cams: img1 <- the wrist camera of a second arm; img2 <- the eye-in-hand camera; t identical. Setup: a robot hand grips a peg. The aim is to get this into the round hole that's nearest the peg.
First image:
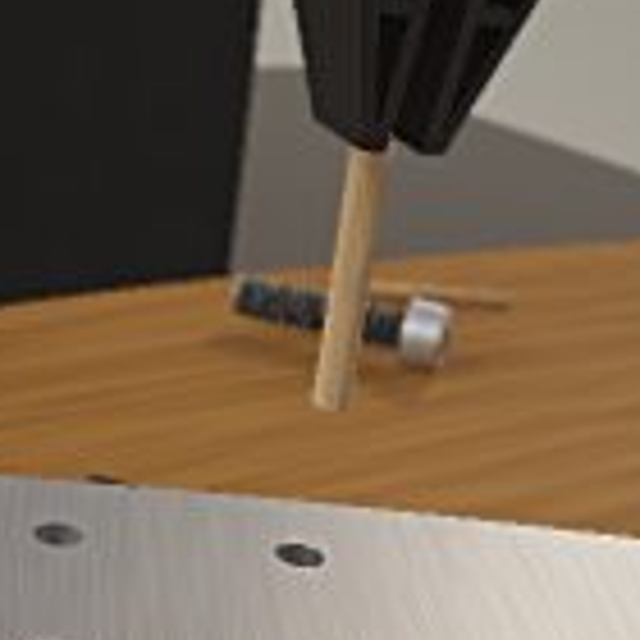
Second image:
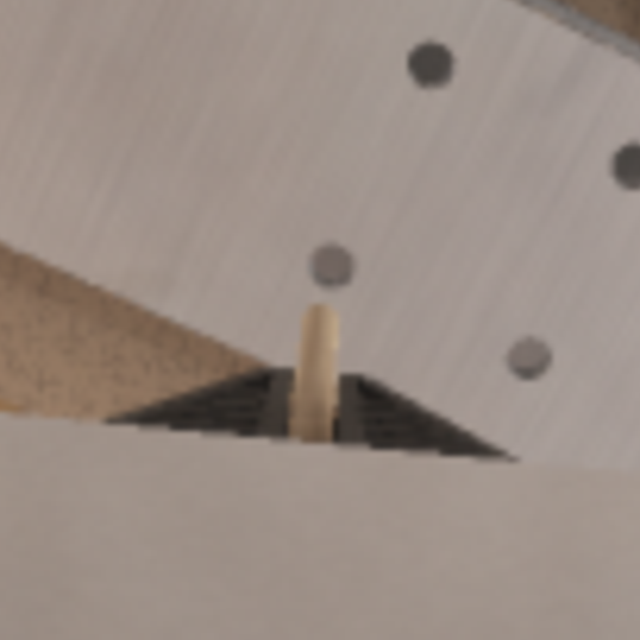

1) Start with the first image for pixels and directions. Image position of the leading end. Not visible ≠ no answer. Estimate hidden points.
(330, 404)
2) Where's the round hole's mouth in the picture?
(300, 555)
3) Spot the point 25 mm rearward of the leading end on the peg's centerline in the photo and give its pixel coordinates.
(365, 181)
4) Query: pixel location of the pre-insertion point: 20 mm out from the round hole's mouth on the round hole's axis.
(327, 390)
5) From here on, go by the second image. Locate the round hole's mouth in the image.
(331, 266)
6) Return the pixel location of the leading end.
(320, 320)
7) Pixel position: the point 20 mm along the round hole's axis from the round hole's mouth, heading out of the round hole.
(327, 325)
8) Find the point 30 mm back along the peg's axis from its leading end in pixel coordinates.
(310, 434)
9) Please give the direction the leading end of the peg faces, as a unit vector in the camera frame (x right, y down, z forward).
[0.07, -0.36, 0.93]
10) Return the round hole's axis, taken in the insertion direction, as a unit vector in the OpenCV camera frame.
[0.07, -0.37, 0.93]
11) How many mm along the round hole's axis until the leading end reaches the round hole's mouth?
18.3 mm
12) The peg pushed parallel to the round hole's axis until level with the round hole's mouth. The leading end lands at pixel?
(325, 267)
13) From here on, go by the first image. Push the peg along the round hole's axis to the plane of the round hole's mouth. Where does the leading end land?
(305, 554)
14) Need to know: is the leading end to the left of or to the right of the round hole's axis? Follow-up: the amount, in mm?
right, 0.6 mm
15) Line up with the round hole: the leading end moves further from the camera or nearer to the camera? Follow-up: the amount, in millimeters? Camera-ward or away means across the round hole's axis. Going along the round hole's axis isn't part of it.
nearer, 0.6 mm
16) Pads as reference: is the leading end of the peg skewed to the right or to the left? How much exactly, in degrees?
0°
